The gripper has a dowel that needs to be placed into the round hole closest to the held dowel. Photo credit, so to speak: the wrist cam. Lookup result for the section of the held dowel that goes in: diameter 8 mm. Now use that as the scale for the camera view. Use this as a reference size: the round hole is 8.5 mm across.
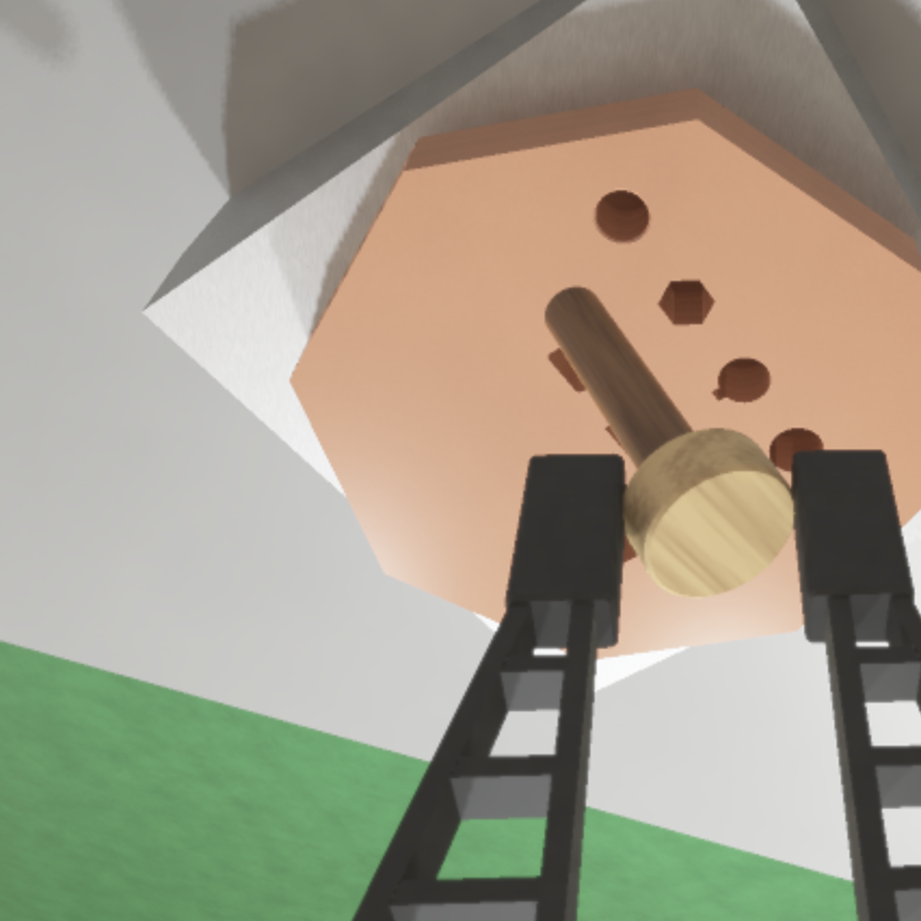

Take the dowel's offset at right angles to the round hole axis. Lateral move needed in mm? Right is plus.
5 mm

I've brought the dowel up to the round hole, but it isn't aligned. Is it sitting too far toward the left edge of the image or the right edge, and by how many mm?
The left edge, 5 mm

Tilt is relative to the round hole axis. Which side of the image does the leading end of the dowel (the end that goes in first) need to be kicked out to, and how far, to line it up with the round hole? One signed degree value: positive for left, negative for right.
-22°

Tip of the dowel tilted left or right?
Left
